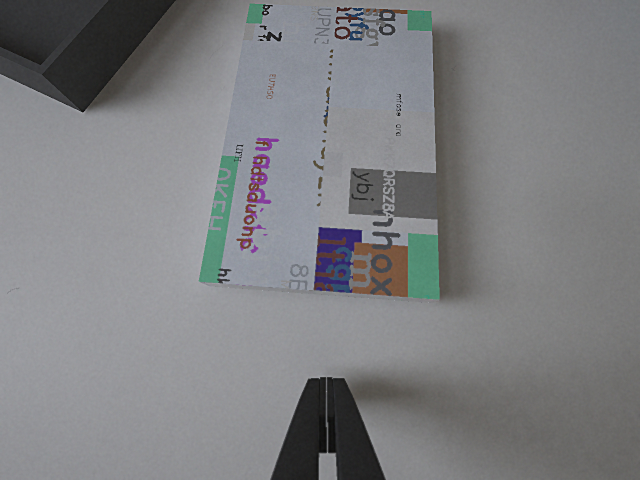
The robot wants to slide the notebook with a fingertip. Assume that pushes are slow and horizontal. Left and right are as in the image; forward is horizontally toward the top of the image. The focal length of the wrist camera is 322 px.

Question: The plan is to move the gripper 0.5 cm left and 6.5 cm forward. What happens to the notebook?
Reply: It slides along with almost no turn.
